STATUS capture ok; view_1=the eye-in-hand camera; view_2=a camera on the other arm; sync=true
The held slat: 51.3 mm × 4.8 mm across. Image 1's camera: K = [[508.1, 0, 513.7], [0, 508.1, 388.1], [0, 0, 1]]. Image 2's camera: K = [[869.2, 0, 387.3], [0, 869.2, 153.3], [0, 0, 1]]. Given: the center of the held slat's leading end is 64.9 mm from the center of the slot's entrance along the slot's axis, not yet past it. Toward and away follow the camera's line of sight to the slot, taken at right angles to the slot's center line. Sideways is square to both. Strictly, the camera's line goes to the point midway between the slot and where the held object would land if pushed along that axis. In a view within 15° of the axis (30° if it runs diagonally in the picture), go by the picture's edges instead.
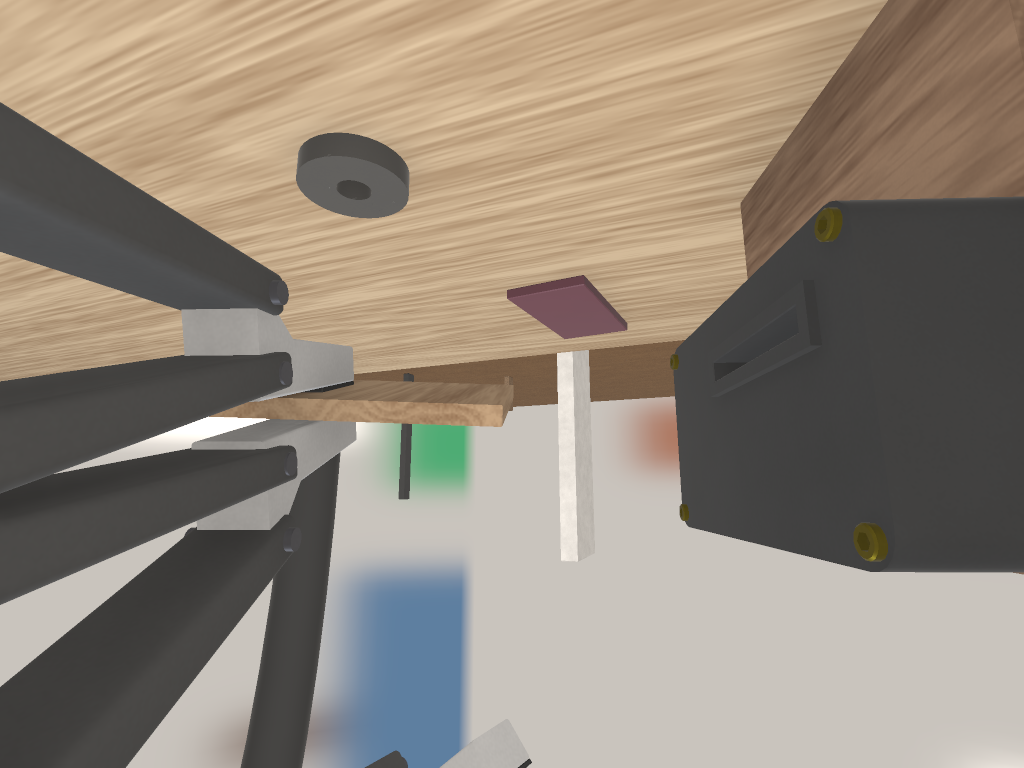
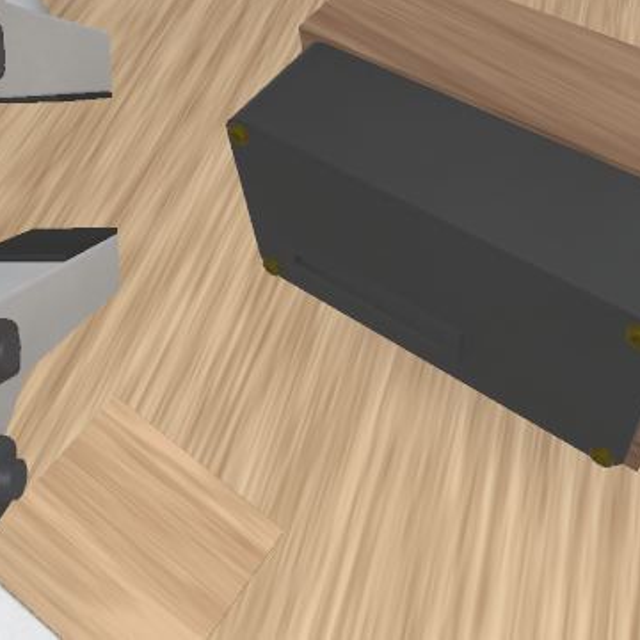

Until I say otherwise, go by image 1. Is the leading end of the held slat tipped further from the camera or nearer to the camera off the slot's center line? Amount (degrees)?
nearer, 0.4°
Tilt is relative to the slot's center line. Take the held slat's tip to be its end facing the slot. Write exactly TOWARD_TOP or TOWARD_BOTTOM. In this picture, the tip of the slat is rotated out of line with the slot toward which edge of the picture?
TOWARD_BOTTOM
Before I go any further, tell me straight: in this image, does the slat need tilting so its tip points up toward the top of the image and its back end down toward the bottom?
Yes
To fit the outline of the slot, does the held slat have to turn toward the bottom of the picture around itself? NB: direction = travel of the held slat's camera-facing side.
no
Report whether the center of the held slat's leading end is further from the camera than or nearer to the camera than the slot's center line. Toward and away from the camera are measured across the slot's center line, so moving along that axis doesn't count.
nearer
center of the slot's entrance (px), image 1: (747, 350)
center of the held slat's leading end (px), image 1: (509, 402)
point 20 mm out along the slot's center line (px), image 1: (673, 351)
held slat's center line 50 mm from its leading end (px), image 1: (325, 396)
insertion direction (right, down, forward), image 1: [1.00, -0.01, -0.03]
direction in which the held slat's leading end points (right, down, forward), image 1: [1.00, 0.03, -0.04]
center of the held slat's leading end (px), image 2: (197, 462)
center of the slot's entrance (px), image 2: (366, 300)
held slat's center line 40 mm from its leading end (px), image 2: (71, 620)
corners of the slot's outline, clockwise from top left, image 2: (293, 254), (445, 339), (445, 350), (296, 266)
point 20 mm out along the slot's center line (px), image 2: (324, 353)
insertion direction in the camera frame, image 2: [0.56, -0.63, 0.53]
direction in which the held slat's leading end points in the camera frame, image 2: [0.56, -0.66, 0.50]
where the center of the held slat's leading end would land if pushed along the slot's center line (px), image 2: (357, 269)
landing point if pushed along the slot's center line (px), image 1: (755, 400)
